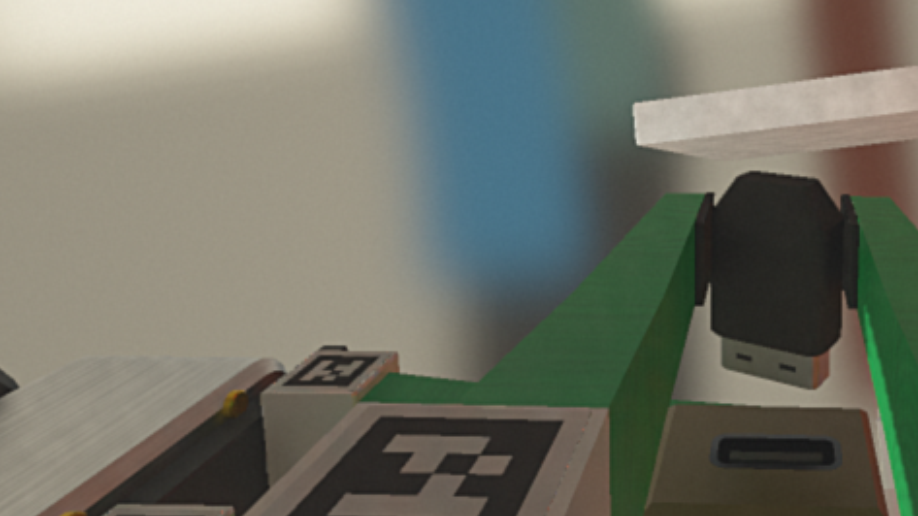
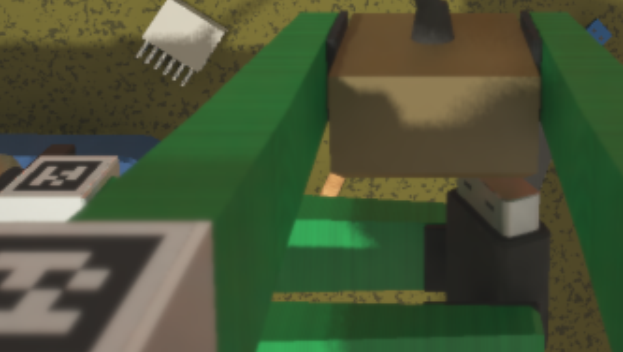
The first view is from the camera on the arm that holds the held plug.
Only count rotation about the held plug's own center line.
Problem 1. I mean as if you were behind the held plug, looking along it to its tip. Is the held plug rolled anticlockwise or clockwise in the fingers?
clockwise

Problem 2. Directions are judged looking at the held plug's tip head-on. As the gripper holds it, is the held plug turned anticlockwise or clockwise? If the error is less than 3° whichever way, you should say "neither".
anticlockwise

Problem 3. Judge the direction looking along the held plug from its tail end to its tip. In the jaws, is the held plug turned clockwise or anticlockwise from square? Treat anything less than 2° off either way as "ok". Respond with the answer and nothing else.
clockwise

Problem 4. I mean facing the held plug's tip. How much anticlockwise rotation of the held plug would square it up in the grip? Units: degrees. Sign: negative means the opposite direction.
-25
